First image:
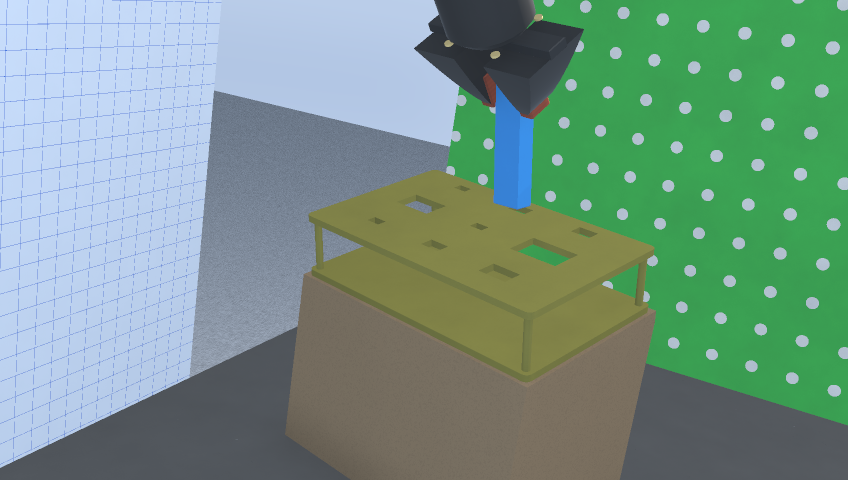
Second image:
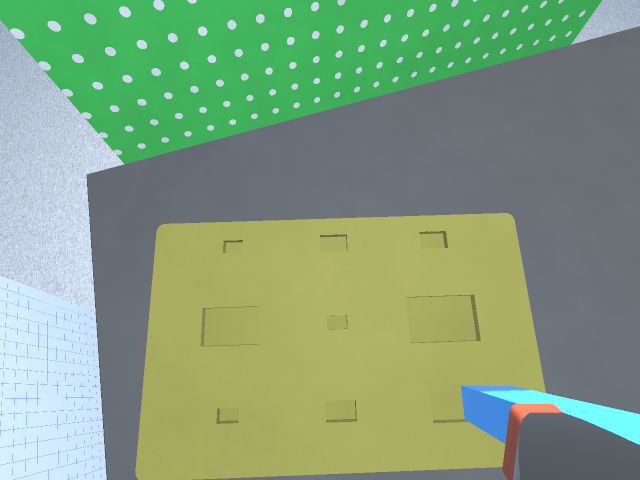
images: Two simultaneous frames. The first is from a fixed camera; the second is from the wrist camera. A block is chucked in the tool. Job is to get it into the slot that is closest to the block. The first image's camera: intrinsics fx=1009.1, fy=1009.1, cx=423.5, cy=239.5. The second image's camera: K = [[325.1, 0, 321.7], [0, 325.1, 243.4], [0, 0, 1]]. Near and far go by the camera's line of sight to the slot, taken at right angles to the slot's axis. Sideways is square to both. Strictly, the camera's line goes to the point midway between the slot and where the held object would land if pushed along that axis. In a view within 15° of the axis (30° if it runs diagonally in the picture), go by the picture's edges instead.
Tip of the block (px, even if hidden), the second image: (488, 402)
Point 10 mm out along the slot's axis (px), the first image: (499, 257)
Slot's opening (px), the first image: (499, 272)
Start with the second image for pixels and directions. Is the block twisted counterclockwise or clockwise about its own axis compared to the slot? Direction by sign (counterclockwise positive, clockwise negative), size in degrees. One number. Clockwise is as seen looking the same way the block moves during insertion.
-2
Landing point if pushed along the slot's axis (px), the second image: (447, 382)
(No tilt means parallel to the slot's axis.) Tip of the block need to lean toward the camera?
Yes
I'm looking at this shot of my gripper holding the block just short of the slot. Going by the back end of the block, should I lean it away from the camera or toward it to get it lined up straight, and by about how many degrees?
Away from the camera, 7°
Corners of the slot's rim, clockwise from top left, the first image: (478, 270), (493, 263), (520, 274), (505, 281)
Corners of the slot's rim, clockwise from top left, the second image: (430, 392), (472, 391), (477, 421), (433, 423)
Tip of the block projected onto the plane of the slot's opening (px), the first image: (509, 266)
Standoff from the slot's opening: 39 mm
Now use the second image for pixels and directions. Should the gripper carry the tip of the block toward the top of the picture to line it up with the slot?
No
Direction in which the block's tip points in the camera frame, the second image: [0.08, 0.31, 0.95]
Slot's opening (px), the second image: (453, 406)
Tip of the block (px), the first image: (512, 204)
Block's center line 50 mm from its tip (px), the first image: (514, 118)
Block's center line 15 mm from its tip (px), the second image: (507, 409)
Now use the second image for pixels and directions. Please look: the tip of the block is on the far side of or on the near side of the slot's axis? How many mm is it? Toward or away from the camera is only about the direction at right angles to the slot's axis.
Near side, 7 mm
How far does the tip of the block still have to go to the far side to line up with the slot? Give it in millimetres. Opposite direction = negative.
7
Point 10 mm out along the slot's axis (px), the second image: (462, 412)
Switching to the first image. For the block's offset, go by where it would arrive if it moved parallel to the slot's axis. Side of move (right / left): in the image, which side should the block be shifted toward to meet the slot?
Left
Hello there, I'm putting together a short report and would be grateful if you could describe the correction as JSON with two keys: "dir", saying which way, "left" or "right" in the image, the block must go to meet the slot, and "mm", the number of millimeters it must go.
{"dir": "left", "mm": 6}
